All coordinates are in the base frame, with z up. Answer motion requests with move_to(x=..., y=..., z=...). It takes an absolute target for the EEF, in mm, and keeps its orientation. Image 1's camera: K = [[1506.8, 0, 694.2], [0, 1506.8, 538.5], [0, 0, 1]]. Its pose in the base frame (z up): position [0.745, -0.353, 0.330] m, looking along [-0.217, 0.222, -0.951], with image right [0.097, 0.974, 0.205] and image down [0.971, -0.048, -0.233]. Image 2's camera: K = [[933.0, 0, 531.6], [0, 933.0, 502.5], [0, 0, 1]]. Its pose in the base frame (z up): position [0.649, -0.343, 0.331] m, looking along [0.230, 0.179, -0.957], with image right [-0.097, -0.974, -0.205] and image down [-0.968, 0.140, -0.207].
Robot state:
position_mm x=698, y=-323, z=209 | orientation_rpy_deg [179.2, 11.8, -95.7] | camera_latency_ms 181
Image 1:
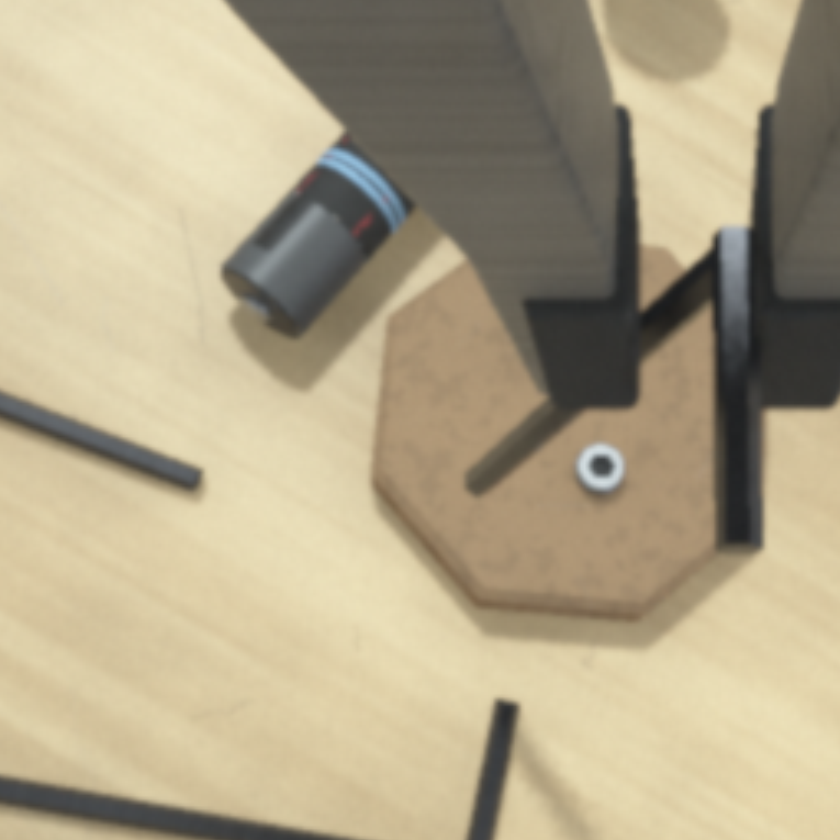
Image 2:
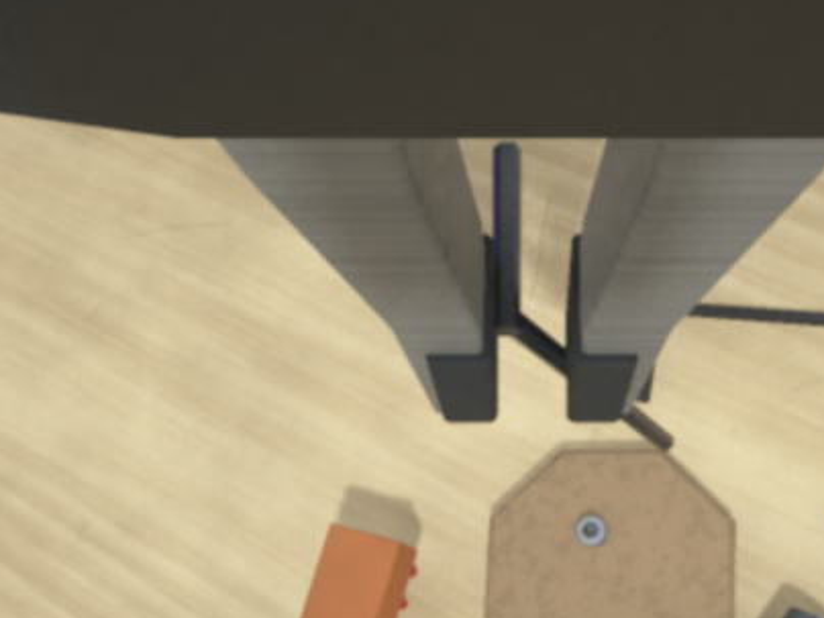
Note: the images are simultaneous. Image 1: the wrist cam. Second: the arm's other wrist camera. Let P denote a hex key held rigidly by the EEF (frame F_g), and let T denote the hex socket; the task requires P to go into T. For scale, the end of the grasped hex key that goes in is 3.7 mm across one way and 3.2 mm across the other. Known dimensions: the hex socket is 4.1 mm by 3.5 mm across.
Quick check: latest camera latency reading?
181 ms
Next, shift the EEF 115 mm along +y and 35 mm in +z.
move_to(x=698, y=-208, z=244)
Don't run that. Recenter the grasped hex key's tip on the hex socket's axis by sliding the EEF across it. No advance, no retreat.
move_to(x=689, y=-303, z=209)
